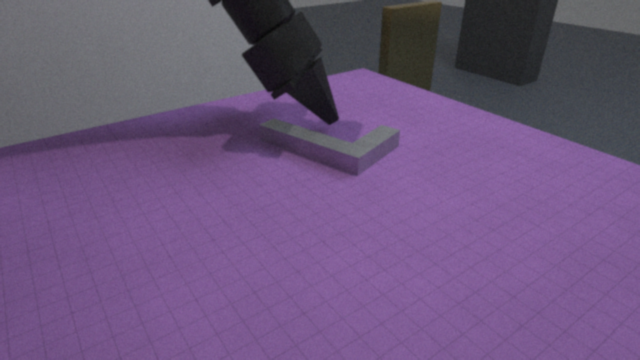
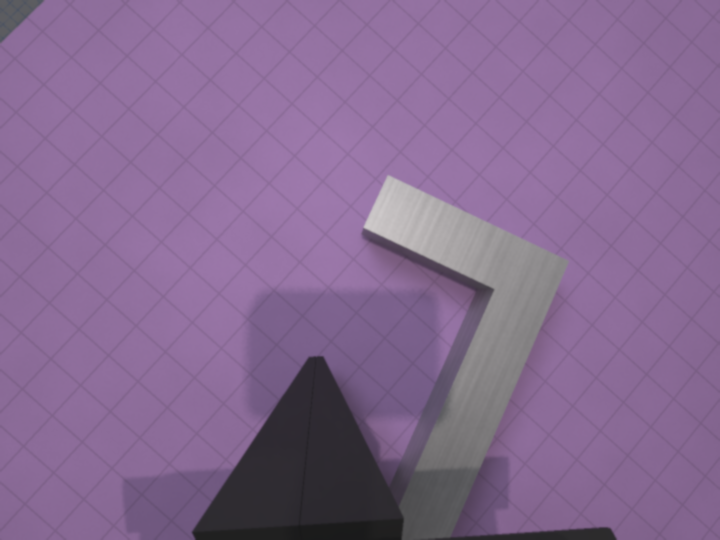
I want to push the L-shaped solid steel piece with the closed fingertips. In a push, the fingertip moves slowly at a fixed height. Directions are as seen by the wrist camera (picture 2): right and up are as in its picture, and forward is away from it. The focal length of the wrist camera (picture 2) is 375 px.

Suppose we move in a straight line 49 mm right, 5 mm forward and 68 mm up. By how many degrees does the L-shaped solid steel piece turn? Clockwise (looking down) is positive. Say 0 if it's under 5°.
27

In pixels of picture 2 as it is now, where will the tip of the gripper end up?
(449, 182)

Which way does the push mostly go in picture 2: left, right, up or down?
up

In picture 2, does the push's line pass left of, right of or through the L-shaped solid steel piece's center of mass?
Left of it
